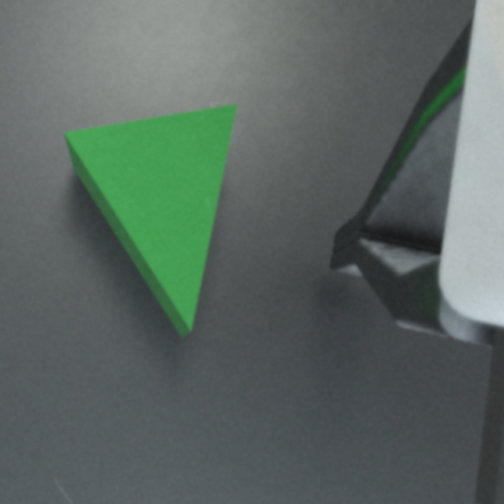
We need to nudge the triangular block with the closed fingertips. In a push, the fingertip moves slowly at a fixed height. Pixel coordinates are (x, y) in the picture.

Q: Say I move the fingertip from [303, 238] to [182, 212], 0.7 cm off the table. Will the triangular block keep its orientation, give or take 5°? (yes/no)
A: yes
